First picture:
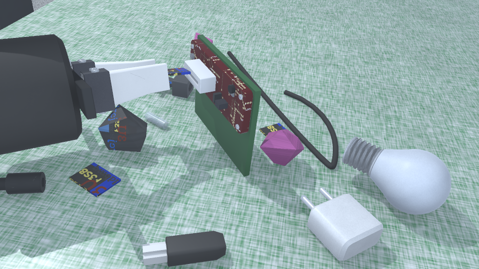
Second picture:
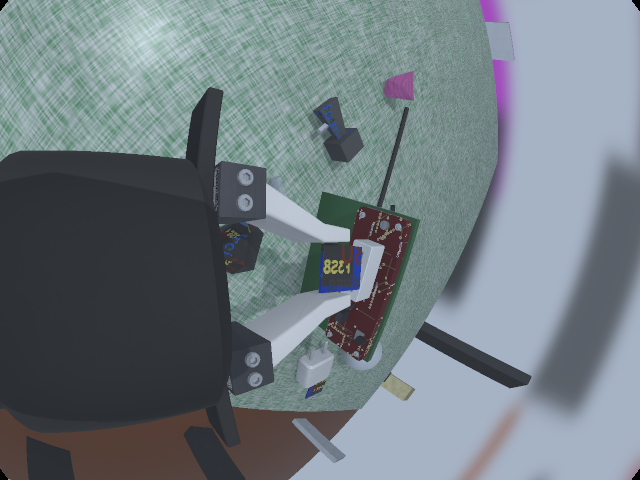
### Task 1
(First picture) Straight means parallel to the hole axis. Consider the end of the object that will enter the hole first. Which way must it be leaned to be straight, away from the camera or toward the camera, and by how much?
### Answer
Away from the camera, 6°
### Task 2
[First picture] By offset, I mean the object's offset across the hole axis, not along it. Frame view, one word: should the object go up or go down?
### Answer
down
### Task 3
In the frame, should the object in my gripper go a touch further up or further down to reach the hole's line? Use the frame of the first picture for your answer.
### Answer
down
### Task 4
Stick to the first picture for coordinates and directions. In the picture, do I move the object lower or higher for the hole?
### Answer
Move it lower in the picture.
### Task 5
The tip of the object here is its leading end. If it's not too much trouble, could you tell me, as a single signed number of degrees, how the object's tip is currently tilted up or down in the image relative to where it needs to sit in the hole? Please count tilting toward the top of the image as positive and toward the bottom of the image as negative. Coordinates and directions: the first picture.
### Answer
-4°
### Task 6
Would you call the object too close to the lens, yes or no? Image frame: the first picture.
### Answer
No
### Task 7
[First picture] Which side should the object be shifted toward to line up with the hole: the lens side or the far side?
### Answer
the lens side
